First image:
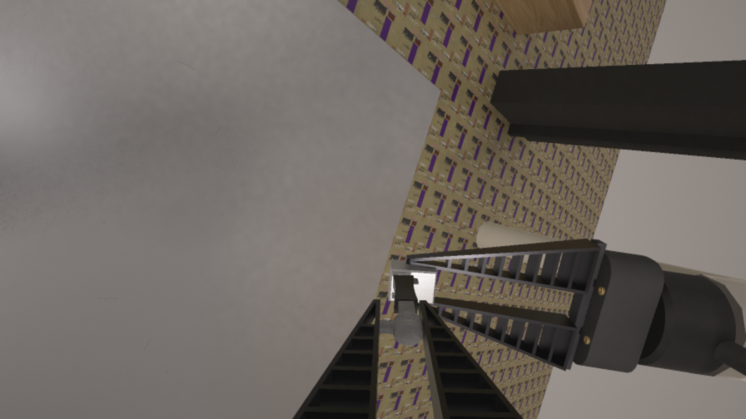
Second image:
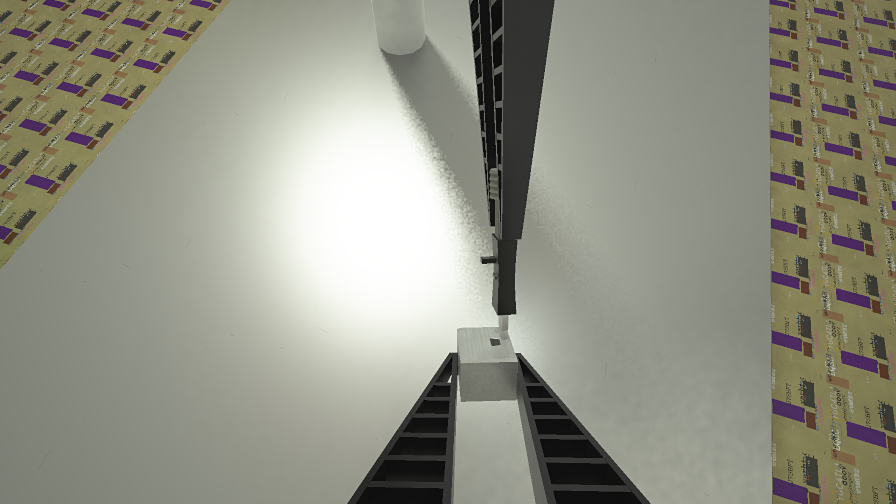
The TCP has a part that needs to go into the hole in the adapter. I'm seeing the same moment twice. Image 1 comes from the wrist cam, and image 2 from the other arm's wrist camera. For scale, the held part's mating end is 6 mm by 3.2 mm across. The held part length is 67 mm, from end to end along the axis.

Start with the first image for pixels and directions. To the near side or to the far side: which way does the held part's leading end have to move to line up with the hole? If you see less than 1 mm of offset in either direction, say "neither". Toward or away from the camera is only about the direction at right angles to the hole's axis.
Far side

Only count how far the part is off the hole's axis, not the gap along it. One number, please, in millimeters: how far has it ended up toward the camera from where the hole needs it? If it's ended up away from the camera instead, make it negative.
+6.0 mm

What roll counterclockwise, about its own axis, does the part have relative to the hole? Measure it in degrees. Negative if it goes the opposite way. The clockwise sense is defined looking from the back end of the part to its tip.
+4

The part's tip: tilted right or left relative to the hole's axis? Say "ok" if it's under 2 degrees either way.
ok
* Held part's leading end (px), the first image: [402, 275]
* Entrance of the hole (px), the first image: [413, 281]
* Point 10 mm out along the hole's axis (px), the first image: [414, 287]
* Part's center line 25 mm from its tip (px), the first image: [404, 293]
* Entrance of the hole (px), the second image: [495, 341]
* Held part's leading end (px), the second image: [503, 328]
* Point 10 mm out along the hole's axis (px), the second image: [496, 319]
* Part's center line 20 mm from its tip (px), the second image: [503, 284]
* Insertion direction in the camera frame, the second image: [0.01, 0.96, 0.29]
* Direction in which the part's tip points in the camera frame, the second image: [0.03, 0.96, 0.28]
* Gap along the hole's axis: 2.4 mm
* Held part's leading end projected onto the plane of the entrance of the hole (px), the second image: [503, 333]
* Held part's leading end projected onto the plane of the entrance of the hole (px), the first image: [402, 273]

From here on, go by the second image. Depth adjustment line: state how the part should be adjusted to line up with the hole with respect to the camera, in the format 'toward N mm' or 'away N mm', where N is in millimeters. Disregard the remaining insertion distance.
toward 7.8 mm

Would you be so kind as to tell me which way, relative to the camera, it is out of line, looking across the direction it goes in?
Away from the camera
